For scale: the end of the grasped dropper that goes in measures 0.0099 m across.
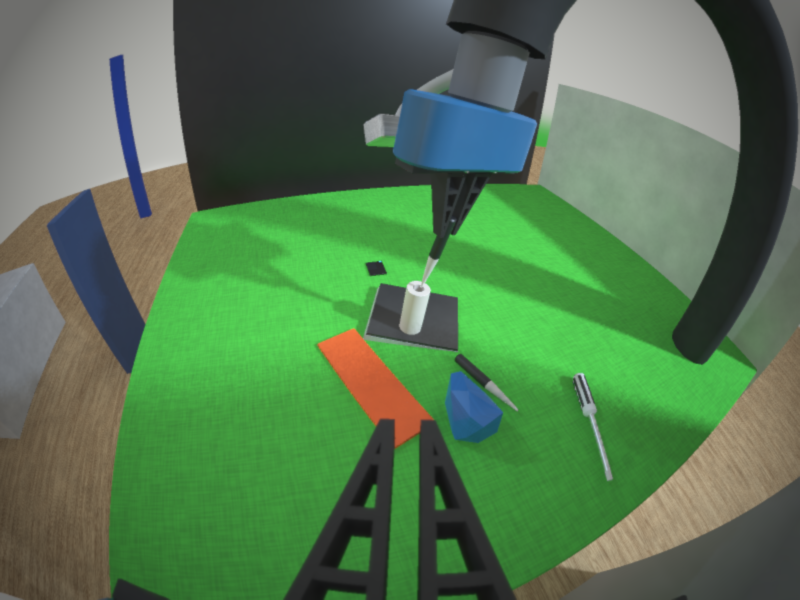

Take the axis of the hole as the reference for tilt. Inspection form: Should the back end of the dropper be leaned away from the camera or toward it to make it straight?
The back end should be leaned 4° away from the camera.

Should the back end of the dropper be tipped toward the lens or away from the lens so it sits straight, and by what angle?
Away from the lens, 4°

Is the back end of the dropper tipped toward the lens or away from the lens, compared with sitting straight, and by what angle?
Toward the lens, 4°

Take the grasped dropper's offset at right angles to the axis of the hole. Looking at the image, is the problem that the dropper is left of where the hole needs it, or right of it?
It's right of it.

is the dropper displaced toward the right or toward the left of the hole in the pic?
toward the right

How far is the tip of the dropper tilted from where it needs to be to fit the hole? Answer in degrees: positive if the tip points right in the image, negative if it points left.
-8°
